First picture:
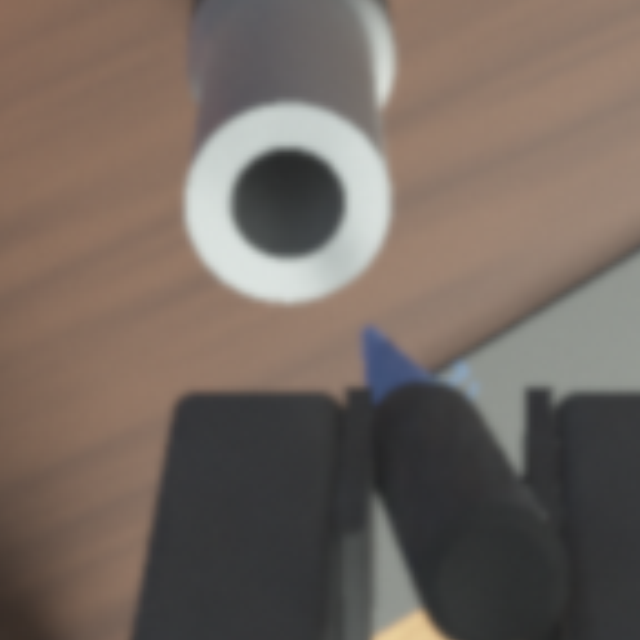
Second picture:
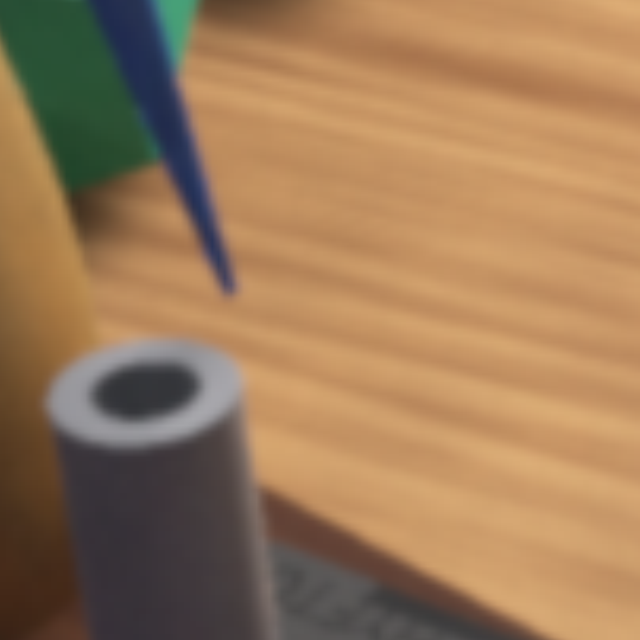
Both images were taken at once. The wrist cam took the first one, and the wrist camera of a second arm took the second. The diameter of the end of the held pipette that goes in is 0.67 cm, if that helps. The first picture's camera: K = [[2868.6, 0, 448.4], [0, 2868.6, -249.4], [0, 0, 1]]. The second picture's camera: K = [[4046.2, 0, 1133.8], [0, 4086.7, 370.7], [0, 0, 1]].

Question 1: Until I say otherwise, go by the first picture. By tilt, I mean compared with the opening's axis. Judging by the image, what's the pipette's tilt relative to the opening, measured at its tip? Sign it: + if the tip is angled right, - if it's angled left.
-4°
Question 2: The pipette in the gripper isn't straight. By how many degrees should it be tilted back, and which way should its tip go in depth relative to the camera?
10°, tip toward the camera
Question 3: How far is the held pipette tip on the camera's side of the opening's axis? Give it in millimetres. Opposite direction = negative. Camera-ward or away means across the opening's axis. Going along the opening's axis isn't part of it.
-10
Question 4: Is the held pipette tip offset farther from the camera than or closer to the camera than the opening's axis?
farther
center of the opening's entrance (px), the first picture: (287, 203)
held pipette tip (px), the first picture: (369, 334)
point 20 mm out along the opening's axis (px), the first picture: (286, 287)
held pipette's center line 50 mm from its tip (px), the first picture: (441, 476)
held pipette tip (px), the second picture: (230, 292)
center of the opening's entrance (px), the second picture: (145, 390)
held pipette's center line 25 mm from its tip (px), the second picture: (137, 38)
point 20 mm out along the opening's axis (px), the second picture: (113, 182)
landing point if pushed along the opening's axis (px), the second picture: (235, 326)
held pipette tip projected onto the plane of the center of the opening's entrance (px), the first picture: (368, 319)
